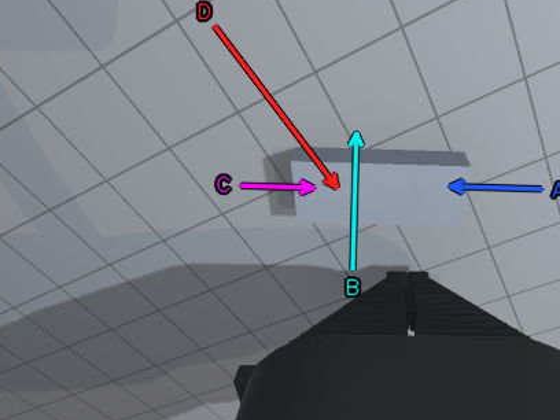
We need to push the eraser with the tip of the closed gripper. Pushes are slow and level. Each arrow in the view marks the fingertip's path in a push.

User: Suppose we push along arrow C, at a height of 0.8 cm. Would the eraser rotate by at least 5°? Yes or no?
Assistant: No

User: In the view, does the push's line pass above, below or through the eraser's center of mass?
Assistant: Through it

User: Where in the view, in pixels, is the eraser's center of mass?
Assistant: [380, 187]

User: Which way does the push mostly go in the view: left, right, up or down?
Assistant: right

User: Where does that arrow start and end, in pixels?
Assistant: From [241, 185] to [312, 187]
